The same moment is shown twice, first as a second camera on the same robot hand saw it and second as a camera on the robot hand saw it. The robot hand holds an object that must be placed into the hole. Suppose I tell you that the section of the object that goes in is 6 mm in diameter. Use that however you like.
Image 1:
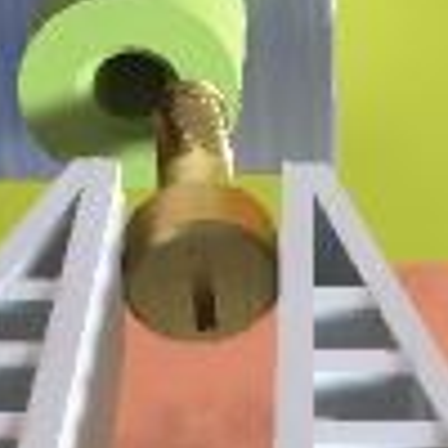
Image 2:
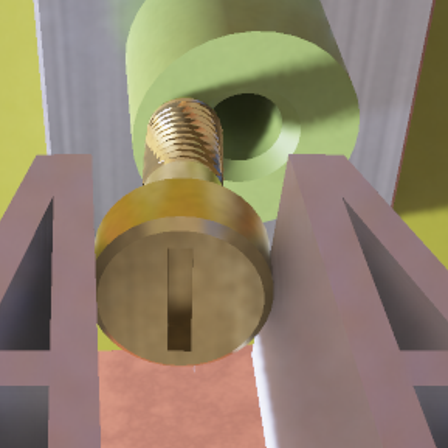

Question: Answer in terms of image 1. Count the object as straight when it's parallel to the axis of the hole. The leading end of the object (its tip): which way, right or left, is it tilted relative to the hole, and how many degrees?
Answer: Left, 6°
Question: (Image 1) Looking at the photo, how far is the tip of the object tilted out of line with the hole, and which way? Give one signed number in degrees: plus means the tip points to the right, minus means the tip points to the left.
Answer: -6°
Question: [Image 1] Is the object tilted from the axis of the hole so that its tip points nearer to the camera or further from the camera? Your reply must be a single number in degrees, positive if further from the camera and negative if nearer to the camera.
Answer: -5
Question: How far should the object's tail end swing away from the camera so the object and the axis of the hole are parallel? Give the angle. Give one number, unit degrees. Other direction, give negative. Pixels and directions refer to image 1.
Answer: -5
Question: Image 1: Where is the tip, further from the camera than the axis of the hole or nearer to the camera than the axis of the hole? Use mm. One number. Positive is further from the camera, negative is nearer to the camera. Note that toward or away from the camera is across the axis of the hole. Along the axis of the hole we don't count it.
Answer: 0.2
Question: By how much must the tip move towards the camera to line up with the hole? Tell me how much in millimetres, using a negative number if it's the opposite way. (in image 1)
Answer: 0.2
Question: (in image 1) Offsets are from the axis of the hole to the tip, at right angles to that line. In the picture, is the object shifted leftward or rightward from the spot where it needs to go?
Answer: It's shifted rightward.
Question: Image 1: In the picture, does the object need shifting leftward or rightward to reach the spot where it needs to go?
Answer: It needs shifting leftward.
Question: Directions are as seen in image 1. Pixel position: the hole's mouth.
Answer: [129, 93]
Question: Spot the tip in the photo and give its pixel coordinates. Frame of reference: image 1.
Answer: [190, 107]
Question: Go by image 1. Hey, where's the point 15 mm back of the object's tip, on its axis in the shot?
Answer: [198, 222]
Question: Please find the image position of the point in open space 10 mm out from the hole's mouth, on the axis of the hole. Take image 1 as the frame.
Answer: [117, 156]
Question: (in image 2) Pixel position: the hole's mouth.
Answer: [244, 136]
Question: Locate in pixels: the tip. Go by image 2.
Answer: [184, 130]
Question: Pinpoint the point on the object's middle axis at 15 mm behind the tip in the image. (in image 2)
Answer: [181, 234]
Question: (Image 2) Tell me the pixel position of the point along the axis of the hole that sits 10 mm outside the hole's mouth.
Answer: [262, 213]
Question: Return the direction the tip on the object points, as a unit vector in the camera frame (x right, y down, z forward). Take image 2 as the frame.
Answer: [0.10, -0.62, 0.77]
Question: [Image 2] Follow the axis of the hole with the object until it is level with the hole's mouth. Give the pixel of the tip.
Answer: [183, 126]
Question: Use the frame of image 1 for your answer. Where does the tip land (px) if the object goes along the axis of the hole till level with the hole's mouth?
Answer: [190, 104]
